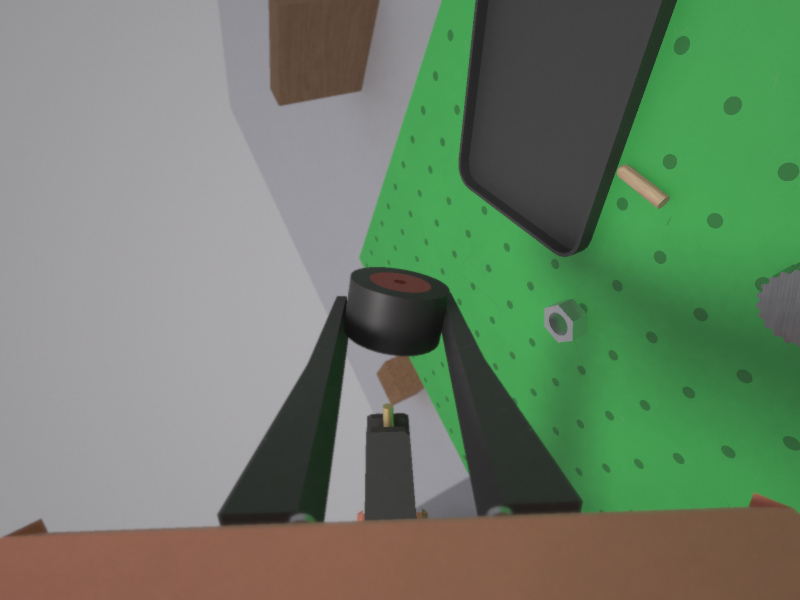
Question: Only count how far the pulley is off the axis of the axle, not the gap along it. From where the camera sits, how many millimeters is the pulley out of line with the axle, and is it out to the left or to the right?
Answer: 2.0 mm, to the right
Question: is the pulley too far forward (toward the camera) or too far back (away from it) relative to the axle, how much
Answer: too far back, 8.3 mm
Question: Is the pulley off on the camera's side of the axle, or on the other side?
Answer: the other side
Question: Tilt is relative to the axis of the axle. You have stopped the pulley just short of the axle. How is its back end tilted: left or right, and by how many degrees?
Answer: Right, 10°
